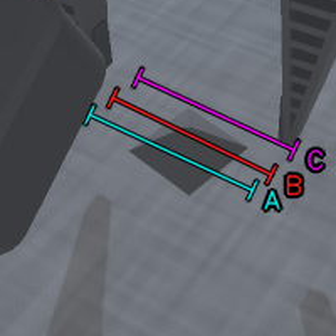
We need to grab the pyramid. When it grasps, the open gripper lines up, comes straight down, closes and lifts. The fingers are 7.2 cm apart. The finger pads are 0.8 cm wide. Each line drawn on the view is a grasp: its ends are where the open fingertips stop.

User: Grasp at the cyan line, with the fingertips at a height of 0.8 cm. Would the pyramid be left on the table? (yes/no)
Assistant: yes
